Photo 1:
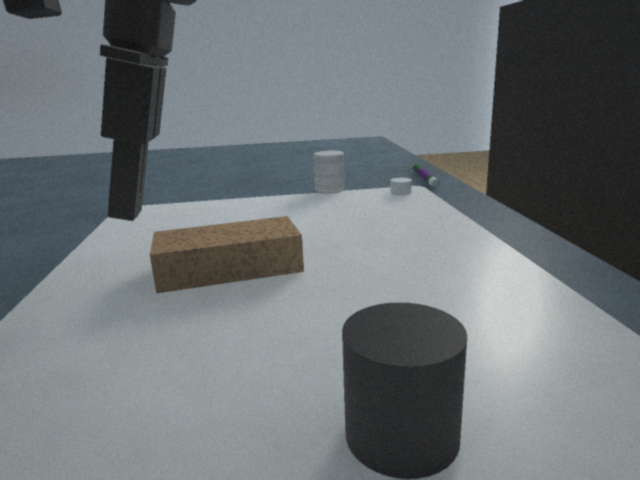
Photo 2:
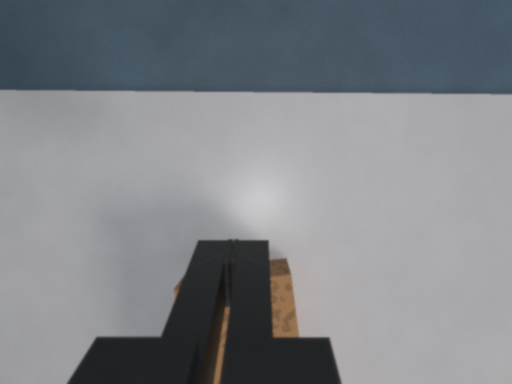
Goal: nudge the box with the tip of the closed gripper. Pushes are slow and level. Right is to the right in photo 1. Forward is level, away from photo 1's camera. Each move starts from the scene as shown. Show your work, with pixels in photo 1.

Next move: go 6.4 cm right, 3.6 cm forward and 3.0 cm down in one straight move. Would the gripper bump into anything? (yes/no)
Path of the gripper's tip: (125, 214) to (231, 235)
Height above the table: 4.9 cm to 1.8 cm
After 4.9 cm, a finger hits the box at (205, 229).
Answer: yes

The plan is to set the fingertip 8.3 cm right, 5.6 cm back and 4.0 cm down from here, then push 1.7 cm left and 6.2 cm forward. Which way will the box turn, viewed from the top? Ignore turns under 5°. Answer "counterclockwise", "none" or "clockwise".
Center of mass: (227, 251)
Path: (238, 300) to (228, 262)
The line of the push goes through the center of mass.
That leaves almost no lever to turn it.
Answer: none

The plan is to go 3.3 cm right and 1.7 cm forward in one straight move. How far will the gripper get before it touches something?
Path of the gripper's tip: (125, 214) to (179, 206)
Height above the table: 4.9 cm to 4.9 cm
Nothing is in the way.
Answer: All the way
